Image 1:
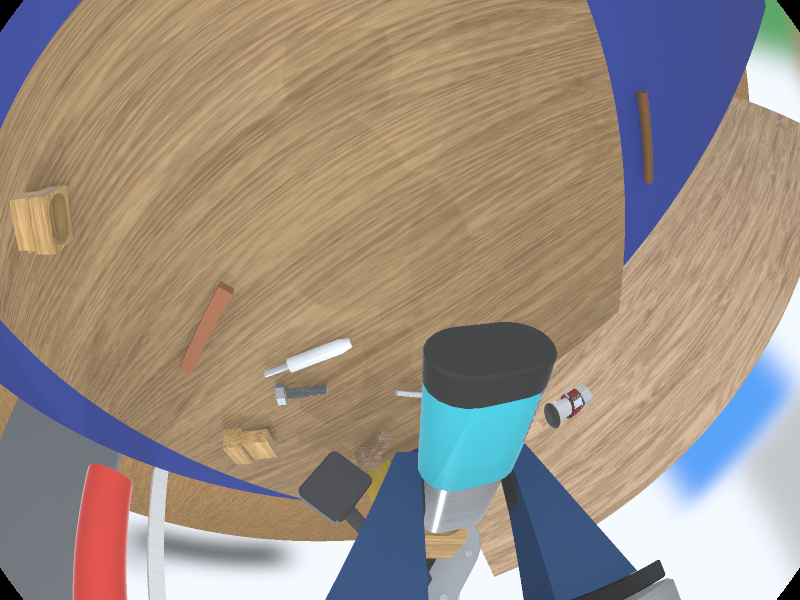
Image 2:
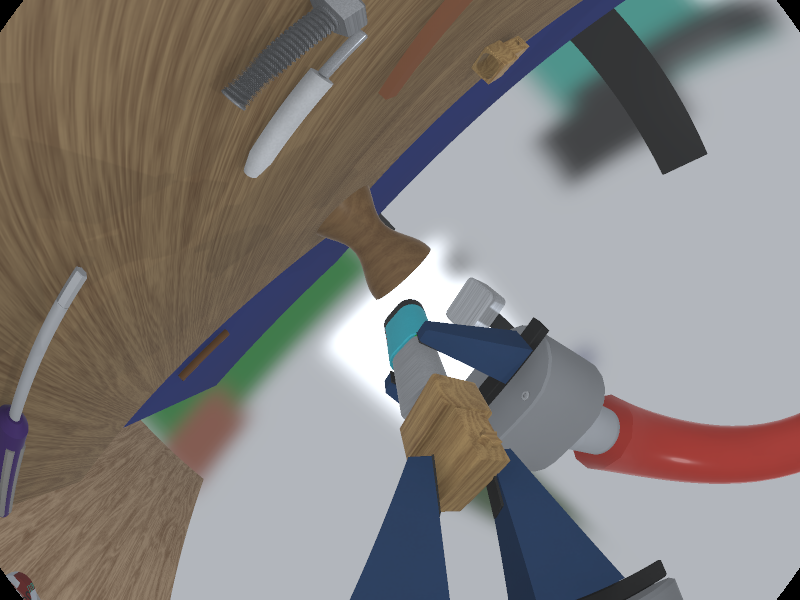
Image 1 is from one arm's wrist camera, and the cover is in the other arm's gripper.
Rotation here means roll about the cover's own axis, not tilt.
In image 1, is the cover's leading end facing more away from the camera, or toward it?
toward
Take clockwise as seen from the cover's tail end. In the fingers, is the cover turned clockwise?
yes
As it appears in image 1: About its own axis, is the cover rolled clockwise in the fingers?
no
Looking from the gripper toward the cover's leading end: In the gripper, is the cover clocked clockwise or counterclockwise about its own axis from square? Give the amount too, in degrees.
24° clockwise
